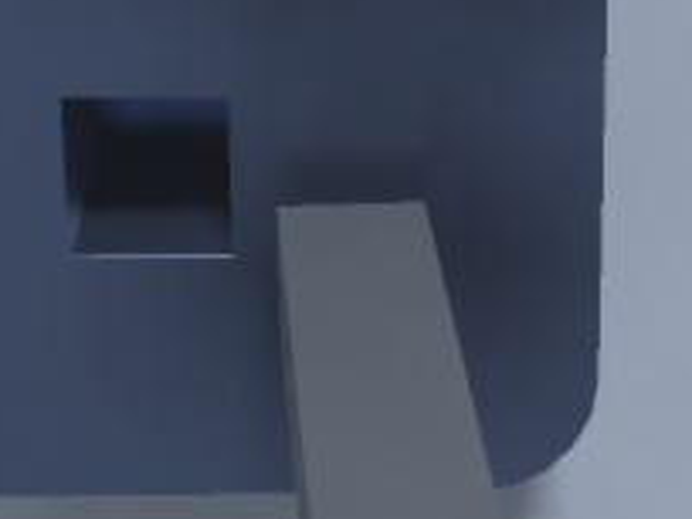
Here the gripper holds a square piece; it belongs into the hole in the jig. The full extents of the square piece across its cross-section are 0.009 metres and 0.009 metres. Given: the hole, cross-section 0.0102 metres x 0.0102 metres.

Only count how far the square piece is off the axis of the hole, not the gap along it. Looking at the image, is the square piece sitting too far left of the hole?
No

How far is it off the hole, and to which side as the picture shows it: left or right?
13 mm to the right

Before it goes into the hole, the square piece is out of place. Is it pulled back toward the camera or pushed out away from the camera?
Pushed out

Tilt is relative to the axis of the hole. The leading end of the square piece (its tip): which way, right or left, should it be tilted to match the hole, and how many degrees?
Right, 4°

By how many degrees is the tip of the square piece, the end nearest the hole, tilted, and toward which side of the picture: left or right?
4° to the left
